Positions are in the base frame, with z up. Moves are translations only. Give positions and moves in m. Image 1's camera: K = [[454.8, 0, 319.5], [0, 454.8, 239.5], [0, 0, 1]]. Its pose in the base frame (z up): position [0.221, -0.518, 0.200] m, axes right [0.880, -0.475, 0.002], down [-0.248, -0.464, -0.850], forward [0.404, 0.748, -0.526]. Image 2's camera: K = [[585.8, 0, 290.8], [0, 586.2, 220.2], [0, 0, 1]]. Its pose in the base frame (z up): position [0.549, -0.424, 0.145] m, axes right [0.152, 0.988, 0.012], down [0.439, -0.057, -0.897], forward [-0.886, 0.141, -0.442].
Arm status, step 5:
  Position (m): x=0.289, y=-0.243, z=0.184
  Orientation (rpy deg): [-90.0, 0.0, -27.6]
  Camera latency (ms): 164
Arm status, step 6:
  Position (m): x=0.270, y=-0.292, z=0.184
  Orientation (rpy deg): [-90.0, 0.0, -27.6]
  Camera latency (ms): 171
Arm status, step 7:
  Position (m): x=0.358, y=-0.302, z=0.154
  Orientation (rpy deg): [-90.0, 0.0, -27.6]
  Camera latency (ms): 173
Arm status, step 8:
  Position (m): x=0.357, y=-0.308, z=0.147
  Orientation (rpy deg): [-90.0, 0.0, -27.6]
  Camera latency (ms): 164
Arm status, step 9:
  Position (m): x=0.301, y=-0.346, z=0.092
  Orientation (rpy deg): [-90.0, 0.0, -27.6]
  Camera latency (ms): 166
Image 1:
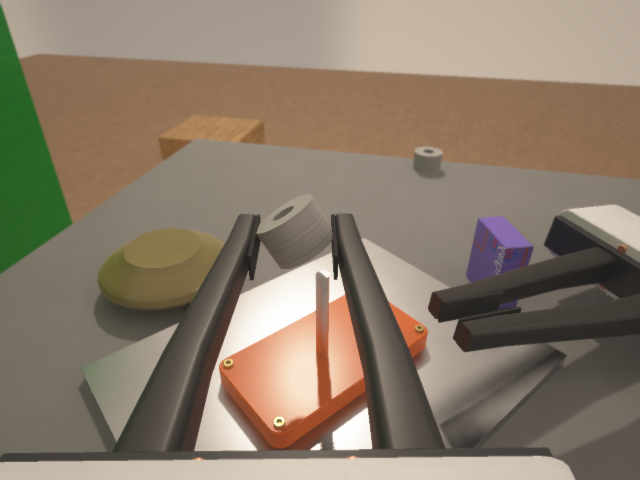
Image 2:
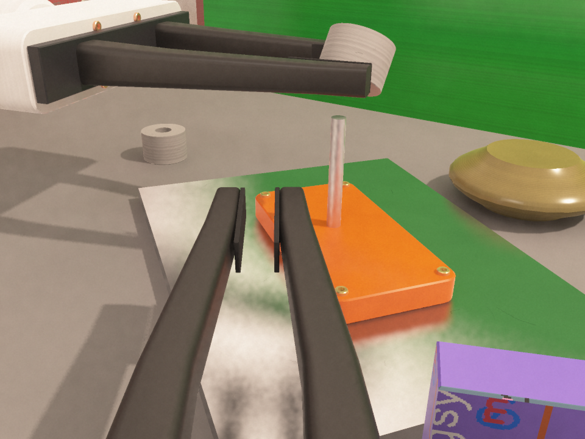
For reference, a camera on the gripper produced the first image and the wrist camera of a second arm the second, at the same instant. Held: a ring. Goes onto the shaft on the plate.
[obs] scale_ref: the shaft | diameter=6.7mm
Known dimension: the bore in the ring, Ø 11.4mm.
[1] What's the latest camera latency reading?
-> 166 ms
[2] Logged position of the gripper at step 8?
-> x=0.357, y=-0.308, z=0.147
